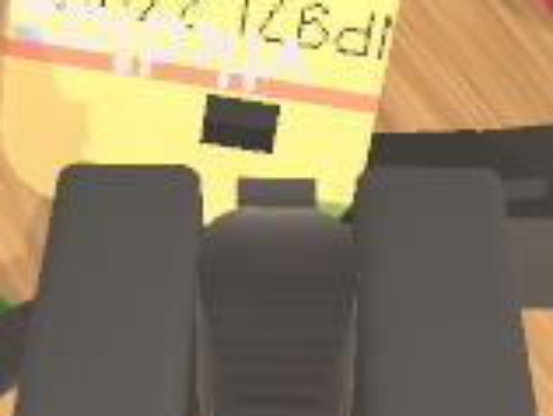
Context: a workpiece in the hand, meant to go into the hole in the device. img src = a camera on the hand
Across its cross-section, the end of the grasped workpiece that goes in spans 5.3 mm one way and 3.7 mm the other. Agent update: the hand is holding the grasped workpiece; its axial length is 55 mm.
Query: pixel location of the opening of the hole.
[240, 124]
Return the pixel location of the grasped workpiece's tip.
[276, 201]
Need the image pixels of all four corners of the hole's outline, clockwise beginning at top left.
[207, 93], [280, 105], [272, 154], [199, 143]
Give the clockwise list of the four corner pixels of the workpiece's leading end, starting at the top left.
[237, 176], [315, 176], [314, 226], [237, 225]
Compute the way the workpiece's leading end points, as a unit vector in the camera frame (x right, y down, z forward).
[0.02, -0.53, 0.85]
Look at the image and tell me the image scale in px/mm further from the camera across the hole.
12.5
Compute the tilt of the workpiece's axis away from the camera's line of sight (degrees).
24
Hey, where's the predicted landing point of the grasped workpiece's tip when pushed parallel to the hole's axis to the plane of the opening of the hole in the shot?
[276, 131]
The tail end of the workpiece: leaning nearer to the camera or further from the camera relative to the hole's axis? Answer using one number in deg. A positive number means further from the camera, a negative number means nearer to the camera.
+1
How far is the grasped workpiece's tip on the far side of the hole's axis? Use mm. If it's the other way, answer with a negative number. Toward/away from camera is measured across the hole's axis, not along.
+0.4
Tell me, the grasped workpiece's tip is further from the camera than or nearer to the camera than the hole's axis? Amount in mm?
0.4 mm further
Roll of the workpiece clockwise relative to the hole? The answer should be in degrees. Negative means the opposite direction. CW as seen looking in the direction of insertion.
-9
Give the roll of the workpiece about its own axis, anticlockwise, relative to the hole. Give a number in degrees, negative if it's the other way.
+9
